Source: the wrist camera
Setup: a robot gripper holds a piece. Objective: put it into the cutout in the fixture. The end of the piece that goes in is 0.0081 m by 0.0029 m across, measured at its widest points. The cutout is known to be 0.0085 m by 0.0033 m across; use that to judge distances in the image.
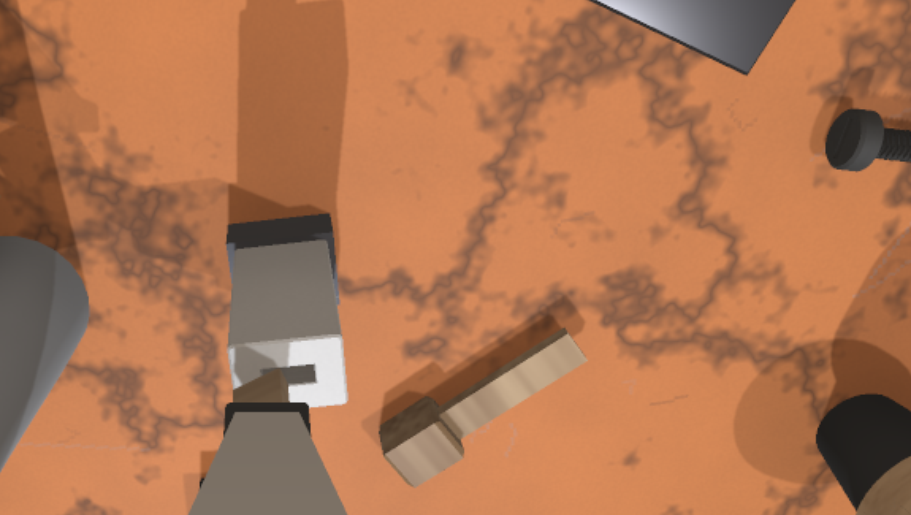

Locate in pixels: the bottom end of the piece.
[260, 386]

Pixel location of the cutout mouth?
[288, 376]

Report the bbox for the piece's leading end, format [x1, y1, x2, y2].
[233, 367, 287, 404]

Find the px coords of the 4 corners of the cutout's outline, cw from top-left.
[260, 370], [314, 364], [316, 382], [263, 387]

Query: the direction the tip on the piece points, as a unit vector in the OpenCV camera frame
[-0.03, -0.40, 0.92]

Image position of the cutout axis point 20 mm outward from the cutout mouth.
[291, 447]

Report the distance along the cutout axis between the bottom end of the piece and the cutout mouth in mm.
2.2 mm

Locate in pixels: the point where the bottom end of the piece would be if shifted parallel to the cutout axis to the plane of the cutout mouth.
[260, 379]

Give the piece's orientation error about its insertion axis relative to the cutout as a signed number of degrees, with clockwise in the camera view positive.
-20.6°

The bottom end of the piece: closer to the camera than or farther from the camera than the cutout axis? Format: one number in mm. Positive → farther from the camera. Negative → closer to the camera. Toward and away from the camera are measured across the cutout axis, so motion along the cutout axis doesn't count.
0.4

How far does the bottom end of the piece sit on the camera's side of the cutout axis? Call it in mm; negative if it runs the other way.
-0.4

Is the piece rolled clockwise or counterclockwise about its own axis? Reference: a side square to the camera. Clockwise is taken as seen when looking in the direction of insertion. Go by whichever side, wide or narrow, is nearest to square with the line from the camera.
Counterclockwise

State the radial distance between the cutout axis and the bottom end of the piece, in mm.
4.5 mm
